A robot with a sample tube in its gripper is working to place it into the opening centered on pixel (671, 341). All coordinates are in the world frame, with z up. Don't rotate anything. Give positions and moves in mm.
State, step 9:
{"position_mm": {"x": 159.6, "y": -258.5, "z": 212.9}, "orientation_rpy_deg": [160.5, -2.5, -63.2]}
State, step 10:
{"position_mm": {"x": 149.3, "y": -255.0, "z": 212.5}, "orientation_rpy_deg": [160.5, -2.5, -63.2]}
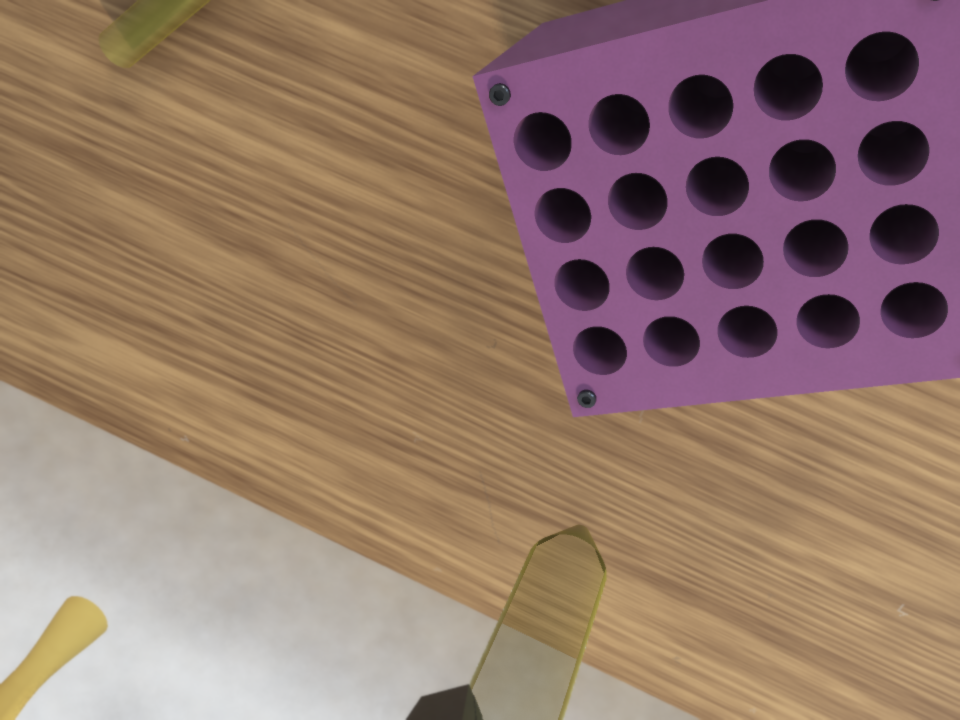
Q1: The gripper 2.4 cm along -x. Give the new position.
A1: {"x": 125.3, "y": -255.0, "z": 212.5}
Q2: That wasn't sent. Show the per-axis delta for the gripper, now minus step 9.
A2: {"x": -10.3, "y": 3.5, "z": -0.4}
